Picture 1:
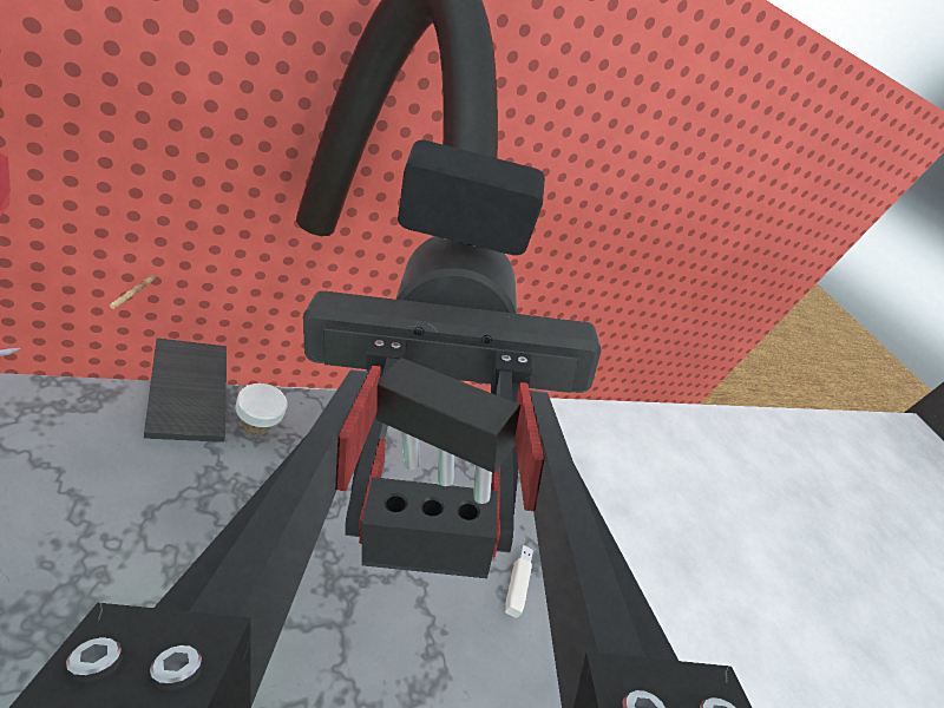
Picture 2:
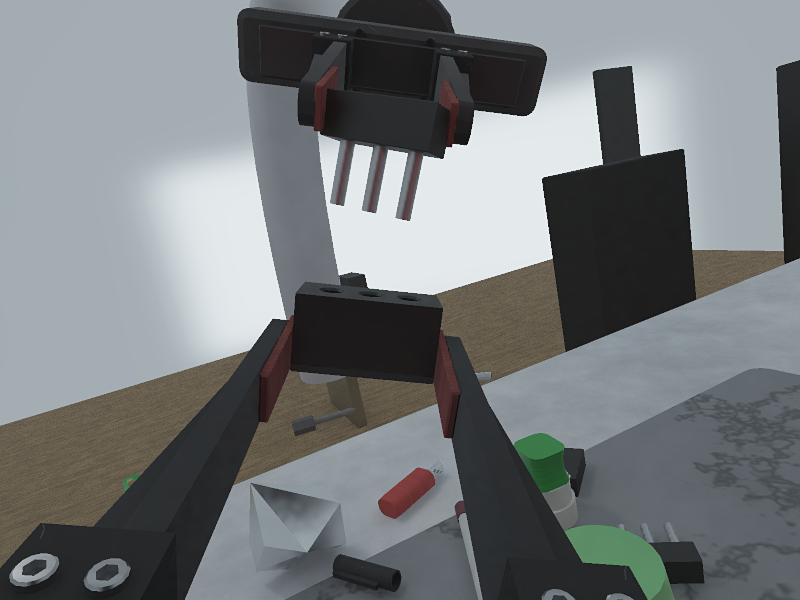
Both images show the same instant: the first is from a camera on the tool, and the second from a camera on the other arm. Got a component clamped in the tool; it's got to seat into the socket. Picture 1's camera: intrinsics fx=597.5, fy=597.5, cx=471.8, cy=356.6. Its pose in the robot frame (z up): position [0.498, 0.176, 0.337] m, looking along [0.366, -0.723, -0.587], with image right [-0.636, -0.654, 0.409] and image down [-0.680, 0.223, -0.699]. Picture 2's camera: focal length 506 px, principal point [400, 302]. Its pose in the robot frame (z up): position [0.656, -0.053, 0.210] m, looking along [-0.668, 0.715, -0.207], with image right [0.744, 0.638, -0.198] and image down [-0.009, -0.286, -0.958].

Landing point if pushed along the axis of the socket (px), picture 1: [439, 530]

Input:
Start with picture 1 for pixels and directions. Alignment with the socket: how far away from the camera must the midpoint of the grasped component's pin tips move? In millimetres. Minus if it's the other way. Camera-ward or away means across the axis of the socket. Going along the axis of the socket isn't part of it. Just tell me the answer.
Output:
8.9

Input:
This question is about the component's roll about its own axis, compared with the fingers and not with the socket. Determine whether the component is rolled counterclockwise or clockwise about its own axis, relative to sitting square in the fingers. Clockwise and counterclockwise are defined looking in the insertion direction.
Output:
Clockwise

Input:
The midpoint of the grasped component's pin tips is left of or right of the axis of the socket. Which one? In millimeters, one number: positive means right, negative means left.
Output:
3.2

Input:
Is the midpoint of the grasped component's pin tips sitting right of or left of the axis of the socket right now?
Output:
Right
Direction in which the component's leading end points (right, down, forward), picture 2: [-0.20, 0.96, 0.20]
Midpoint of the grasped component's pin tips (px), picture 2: [368, 211]
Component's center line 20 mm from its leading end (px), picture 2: [380, 147]
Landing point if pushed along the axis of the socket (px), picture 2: [361, 287]
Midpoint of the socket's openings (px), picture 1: [432, 506]
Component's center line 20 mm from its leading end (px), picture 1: [445, 431]
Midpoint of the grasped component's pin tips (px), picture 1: [446, 480]

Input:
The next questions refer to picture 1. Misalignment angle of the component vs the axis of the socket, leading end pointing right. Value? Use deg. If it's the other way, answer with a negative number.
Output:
5

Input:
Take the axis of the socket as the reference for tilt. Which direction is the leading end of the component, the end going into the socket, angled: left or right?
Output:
right
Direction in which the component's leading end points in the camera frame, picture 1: [-0.02, 0.78, 0.62]

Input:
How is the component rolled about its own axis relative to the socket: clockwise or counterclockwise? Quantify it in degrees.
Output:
27° clockwise

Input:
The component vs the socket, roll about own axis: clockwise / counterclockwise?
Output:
Clockwise
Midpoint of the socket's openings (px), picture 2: [370, 294]
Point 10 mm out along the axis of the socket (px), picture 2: [373, 262]

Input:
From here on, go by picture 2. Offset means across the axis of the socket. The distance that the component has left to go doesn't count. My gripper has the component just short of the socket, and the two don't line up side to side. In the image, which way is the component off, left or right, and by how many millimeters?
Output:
Left, 3.1 mm

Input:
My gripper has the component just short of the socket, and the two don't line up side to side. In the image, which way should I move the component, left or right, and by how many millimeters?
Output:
Right, 3.1 mm
